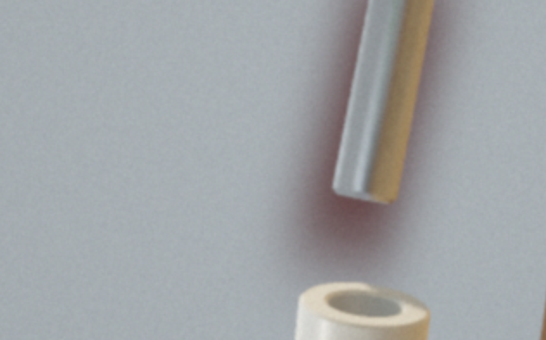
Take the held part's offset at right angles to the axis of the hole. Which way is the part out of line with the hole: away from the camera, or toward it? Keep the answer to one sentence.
It is out of line away from the camera.
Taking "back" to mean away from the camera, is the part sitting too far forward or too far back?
too far back
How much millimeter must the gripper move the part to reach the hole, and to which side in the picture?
1.7 mm to the right
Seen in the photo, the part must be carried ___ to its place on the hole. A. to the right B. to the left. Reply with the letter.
A
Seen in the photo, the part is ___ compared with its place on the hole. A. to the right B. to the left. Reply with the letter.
B
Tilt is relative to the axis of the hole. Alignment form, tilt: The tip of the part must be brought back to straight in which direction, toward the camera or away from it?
The tip must be brought back 14° away from the camera.
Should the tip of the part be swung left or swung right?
It should be swung right.
